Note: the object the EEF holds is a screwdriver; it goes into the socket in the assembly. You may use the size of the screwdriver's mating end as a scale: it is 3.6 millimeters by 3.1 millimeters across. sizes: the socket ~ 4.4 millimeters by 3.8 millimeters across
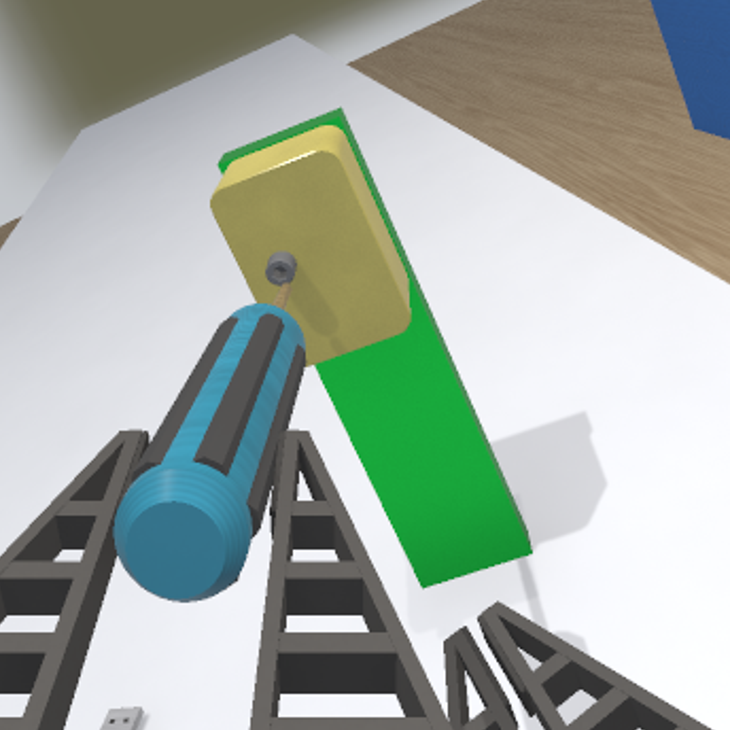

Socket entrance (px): [279, 273]
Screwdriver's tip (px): [286, 288]
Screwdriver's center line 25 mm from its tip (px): [270, 325]
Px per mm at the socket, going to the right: 3.5
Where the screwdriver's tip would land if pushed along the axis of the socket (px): [286, 287]
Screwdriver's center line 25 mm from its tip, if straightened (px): [273, 340]

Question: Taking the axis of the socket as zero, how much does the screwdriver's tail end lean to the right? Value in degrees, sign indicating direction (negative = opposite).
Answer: -4

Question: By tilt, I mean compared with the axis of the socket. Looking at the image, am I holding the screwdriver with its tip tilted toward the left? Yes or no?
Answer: No

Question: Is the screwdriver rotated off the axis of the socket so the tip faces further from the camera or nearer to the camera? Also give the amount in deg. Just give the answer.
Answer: 9° further

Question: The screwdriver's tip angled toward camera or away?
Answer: away

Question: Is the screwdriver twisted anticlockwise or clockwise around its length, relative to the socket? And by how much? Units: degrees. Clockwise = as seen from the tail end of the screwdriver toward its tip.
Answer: Can't tell exactly from this view: probably between 41° clockwise and 3° anticlockwise. A closer look or another angle would help.

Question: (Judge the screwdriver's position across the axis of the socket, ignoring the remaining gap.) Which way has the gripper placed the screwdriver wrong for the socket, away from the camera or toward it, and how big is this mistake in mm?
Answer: Away from the camera, 4.0 mm.

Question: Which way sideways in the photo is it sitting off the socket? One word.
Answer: right

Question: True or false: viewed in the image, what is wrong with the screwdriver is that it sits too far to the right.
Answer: True
